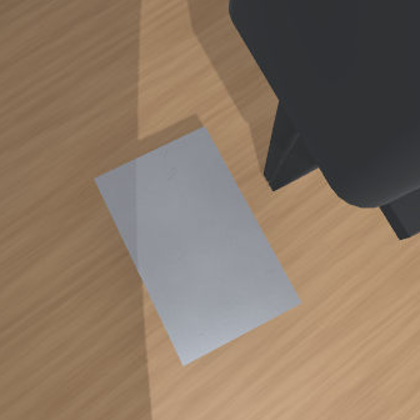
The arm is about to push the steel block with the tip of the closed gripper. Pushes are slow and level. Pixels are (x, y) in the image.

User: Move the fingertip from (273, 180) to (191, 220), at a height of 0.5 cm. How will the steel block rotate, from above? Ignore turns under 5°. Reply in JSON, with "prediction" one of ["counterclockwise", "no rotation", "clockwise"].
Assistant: {"prediction": "counterclockwise"}
